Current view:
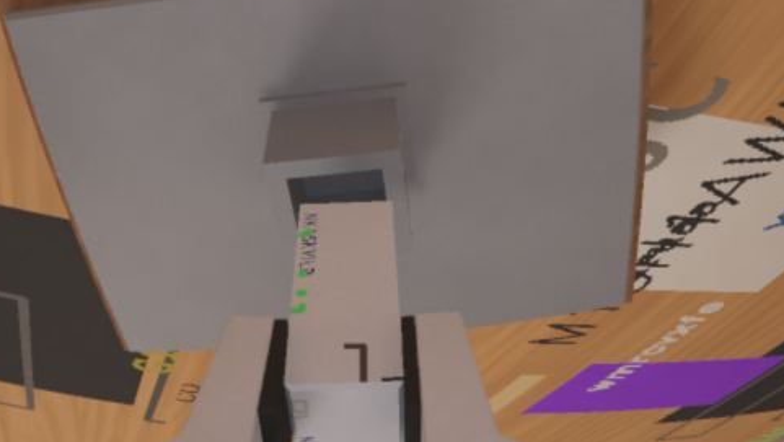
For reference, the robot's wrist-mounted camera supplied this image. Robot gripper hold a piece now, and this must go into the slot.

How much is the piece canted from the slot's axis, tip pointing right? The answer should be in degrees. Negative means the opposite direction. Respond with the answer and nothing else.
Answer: 0.0

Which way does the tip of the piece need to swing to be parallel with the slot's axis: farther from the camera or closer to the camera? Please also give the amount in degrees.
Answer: 0.0°

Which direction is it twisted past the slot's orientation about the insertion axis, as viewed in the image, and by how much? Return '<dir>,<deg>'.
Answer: clockwise,4.7
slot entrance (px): (340, 211)
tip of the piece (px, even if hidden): (348, 235)
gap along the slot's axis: 6.3 mm
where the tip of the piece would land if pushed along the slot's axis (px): (348, 211)
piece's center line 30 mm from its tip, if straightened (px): (347, 378)
